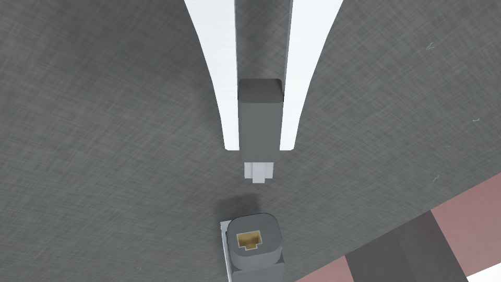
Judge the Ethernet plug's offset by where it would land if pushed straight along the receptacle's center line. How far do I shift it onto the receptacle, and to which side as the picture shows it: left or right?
4.0 mm to the left

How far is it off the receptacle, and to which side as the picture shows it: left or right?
4.0 mm to the right

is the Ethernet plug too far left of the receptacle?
no

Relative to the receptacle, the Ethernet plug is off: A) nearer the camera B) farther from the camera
A

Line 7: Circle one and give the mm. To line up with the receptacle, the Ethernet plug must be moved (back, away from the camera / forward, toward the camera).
Back, away from the camera, 2.2 mm

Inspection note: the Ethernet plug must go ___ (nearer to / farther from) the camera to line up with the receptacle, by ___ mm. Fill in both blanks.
Farther from, 2.2 mm

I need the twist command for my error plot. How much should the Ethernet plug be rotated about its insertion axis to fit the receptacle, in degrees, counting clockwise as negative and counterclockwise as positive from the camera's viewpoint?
11°
